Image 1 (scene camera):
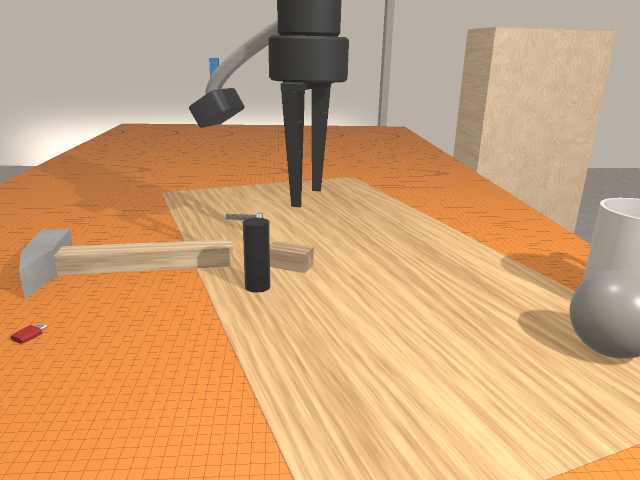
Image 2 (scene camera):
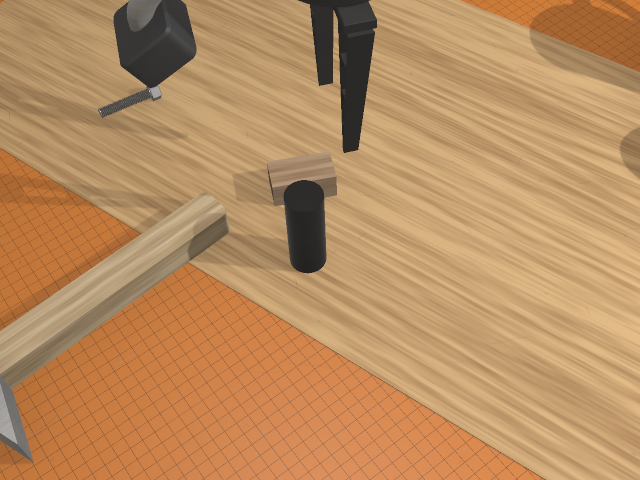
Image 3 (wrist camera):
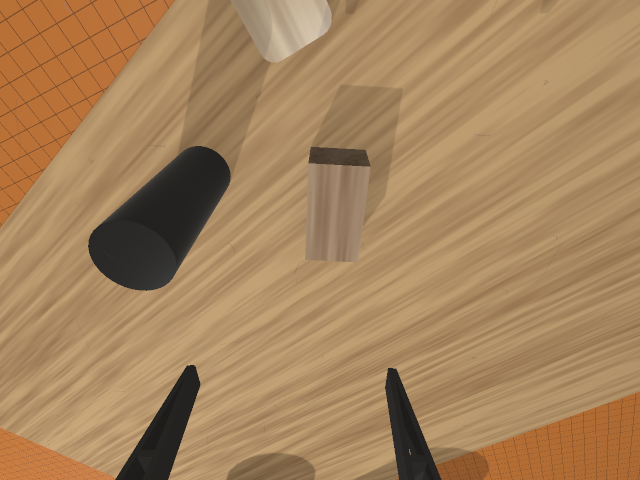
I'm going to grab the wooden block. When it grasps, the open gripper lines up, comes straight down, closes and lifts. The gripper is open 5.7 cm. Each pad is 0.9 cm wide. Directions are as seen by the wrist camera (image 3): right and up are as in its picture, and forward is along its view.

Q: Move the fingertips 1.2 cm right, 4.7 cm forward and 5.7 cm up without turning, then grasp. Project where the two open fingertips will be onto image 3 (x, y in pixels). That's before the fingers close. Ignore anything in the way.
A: (262, 203) and (393, 204)

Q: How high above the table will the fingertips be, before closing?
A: 1.0 cm

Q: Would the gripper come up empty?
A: No.
